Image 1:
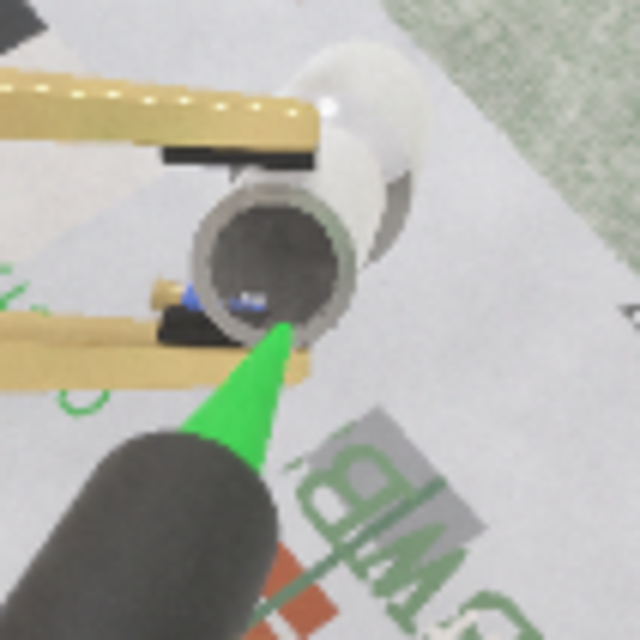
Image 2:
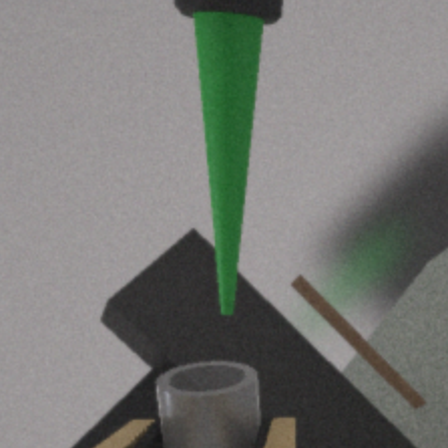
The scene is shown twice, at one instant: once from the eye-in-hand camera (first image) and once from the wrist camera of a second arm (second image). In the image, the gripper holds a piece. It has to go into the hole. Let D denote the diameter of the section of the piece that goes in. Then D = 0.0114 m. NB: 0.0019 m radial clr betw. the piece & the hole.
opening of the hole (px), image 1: (273, 268)
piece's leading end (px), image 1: (284, 332)
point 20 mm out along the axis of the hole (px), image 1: (251, 306)
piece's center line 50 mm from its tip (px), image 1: (183, 519)
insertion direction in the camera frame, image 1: [0.04, -0.33, 0.94]
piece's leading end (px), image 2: (227, 313)
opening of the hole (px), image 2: (207, 377)
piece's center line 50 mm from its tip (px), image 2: (229, 19)
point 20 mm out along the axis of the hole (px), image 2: (197, 276)
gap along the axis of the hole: 12.2 mm
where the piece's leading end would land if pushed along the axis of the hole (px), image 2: (231, 372)
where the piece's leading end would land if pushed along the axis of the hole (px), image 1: (295, 307)
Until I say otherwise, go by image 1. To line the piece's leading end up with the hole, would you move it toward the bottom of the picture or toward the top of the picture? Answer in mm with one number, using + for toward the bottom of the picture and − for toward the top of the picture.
-4.7
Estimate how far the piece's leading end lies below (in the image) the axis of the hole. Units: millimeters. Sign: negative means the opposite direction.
4.7
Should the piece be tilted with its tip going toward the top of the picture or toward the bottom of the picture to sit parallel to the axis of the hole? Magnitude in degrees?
down, 5°
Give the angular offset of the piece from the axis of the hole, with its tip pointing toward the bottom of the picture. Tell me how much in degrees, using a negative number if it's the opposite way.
-5
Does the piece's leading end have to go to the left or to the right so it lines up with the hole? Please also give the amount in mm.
left, 2.5 mm
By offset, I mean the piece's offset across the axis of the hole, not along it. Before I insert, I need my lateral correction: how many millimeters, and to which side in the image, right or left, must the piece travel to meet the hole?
2.5 mm, left
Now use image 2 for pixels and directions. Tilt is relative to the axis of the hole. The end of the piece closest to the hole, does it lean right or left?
It leans left.
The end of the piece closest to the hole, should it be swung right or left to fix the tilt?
It should be swung right.
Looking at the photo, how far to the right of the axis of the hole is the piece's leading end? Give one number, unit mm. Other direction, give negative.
4.9
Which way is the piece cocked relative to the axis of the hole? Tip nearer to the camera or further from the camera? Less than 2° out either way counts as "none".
further
